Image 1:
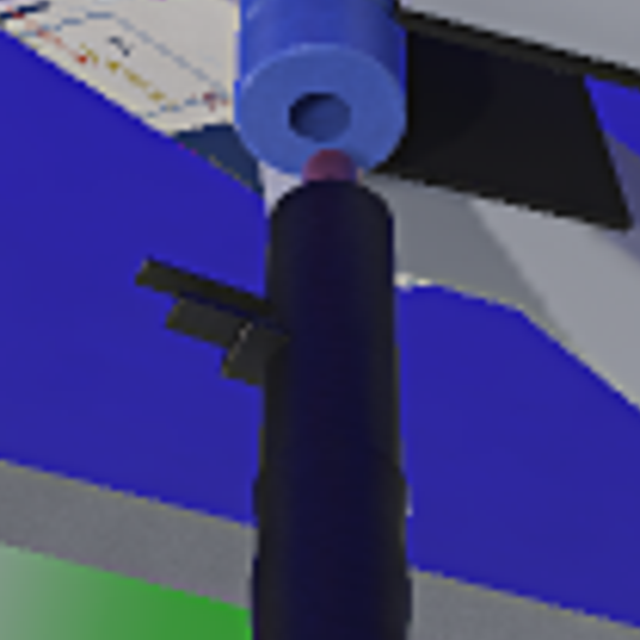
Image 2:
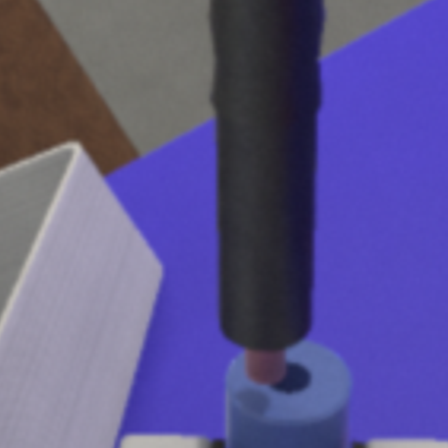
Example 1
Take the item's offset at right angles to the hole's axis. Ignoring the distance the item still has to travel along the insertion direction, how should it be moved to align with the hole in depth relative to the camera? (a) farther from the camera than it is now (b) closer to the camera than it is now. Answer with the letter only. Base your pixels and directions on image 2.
a
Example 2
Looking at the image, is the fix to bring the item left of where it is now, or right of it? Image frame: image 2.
The fix is to bring it right.
